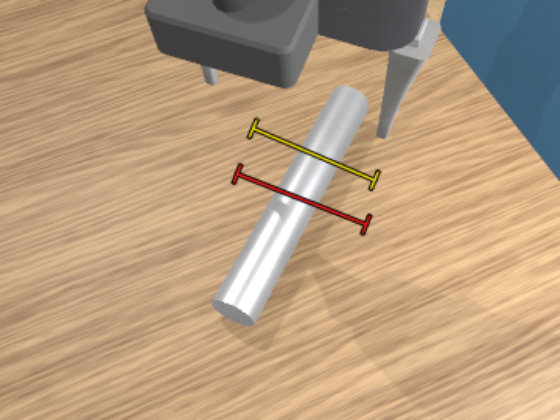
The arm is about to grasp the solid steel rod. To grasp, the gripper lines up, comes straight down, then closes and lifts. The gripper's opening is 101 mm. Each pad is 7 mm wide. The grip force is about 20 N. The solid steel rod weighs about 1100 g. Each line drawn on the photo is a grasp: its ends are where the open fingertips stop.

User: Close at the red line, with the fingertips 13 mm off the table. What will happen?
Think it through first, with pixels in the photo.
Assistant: Open fingertips: (237, 173) and (366, 224)
Way in: clear.
The fingers overlap it by 18 mm from their tips.
Width at the pads: 30 mm
Once gripped, the pads press on it head-on.
Weight: about 1100 g
Center of mass: (297, 196), 1 mm horizontally from the middle of where it's gripped
The pads can hold that.
Answer: It's held firmly, and lifts cleanly.
